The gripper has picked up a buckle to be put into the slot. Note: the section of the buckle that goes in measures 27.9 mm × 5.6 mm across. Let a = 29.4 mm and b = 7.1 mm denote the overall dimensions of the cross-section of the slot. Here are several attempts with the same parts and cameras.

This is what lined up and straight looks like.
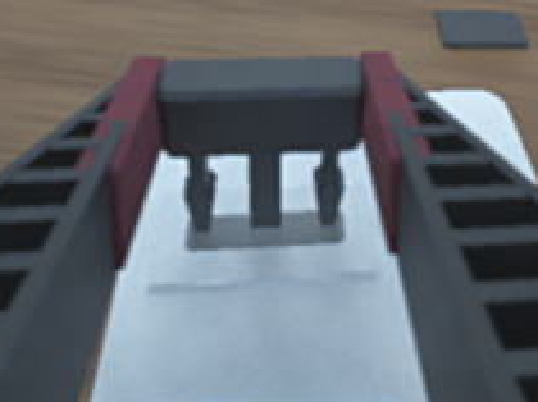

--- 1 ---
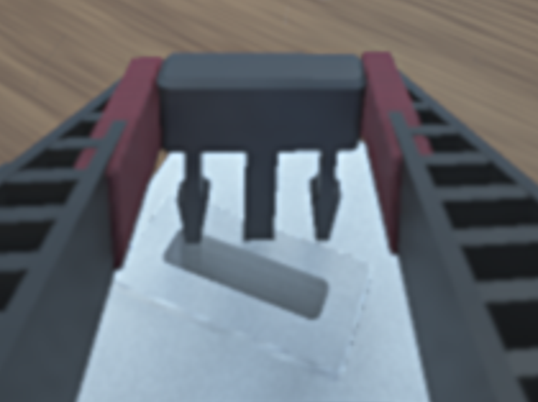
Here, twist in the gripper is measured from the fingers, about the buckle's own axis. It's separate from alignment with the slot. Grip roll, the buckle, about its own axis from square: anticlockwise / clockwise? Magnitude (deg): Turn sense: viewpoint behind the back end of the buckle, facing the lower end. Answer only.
0°
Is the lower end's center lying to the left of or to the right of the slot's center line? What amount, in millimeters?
2.4 mm right
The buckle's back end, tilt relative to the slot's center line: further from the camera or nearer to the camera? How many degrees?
8° further
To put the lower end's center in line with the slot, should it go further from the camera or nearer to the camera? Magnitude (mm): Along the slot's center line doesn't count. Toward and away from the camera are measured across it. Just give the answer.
5.4 mm nearer
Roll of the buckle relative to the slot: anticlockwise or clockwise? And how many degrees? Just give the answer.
23° anticlockwise
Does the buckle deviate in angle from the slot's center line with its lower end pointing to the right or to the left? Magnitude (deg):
2° left

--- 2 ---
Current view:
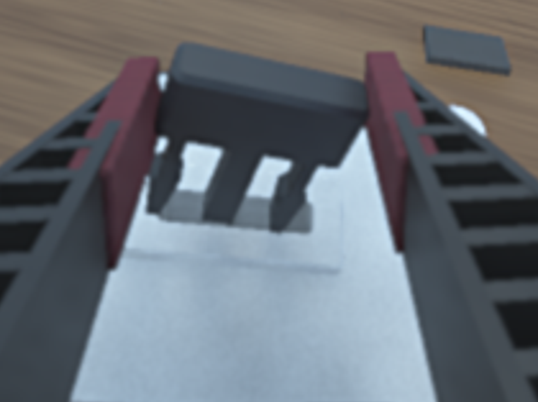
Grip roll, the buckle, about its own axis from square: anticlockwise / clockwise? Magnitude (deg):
0°
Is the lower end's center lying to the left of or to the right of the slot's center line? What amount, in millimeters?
3.8 mm left
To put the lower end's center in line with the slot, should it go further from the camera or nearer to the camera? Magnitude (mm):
3.7 mm further
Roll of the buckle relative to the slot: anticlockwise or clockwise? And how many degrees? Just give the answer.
4° anticlockwise
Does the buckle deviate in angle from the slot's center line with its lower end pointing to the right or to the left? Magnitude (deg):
11° left

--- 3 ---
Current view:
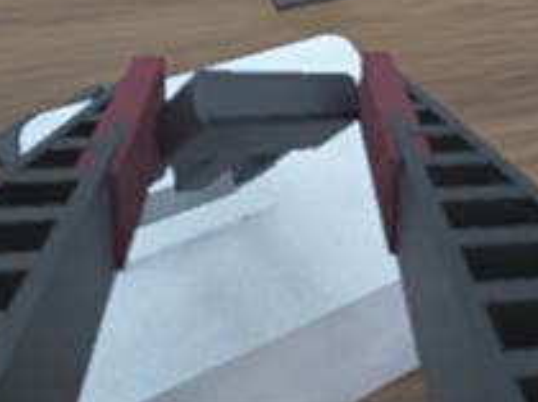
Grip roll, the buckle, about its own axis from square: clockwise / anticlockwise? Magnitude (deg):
16° anticlockwise
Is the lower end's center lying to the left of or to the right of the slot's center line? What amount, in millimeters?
3.6 mm right
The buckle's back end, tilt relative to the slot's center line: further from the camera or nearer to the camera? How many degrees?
21° nearer
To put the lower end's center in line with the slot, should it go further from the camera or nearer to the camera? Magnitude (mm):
4.7 mm further
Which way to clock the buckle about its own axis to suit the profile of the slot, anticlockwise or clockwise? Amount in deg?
1° anticlockwise
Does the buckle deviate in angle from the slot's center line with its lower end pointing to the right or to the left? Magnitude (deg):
28° left

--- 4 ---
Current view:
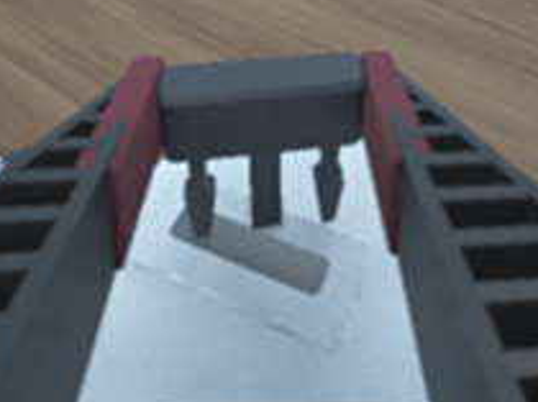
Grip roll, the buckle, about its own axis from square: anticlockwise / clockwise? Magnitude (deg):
4° anticlockwise
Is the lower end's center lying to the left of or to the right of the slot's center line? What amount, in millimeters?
3.3 mm right
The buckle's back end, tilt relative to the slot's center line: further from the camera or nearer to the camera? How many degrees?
0°
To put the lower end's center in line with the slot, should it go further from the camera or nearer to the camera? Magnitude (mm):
4.9 mm nearer
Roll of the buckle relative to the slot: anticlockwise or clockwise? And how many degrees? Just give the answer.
30° anticlockwise
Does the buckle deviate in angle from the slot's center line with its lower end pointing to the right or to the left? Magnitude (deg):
0°

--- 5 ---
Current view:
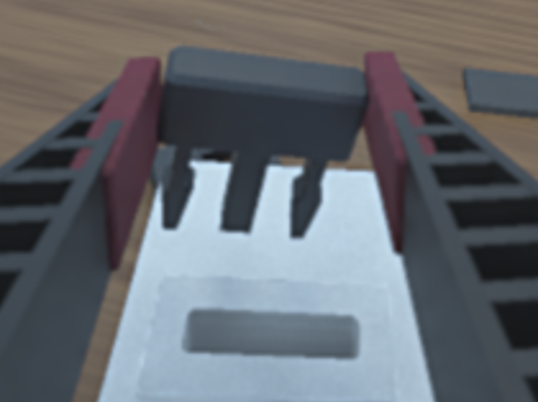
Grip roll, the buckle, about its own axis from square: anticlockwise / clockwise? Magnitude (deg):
0°
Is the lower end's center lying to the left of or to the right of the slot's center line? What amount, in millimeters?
7.6 mm left
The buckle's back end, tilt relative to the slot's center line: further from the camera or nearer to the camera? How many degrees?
2° further
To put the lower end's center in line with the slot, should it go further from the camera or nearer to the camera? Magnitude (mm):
14.4 mm nearer
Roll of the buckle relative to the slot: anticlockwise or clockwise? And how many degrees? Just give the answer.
4° anticlockwise
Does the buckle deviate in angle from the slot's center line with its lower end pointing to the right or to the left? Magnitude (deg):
8° left

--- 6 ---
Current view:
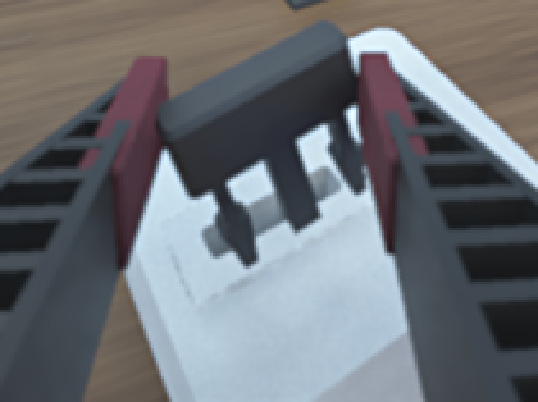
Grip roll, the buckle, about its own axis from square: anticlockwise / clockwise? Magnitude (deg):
25° anticlockwise
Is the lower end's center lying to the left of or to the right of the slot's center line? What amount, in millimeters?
5.3 mm right
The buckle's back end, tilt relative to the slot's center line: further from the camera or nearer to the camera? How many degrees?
4° further
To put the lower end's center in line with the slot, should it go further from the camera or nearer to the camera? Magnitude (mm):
8.4 mm further
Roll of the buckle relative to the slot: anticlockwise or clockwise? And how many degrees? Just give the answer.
3° clockwise
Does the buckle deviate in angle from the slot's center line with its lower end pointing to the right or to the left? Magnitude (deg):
15° right

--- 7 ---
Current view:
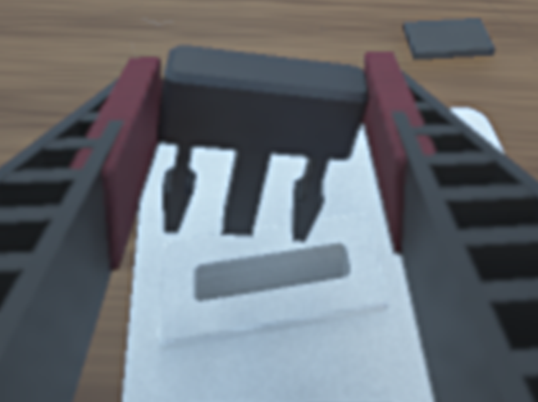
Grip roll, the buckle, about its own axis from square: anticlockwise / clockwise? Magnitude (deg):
0°
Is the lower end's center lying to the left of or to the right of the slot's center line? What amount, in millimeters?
6.1 mm left
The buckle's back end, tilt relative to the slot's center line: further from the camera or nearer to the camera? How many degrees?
4° further
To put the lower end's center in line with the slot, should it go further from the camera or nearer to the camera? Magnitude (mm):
1.4 mm nearer
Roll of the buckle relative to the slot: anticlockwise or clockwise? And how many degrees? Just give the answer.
6° clockwise
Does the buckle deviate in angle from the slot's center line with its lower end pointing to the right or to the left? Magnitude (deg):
11° left
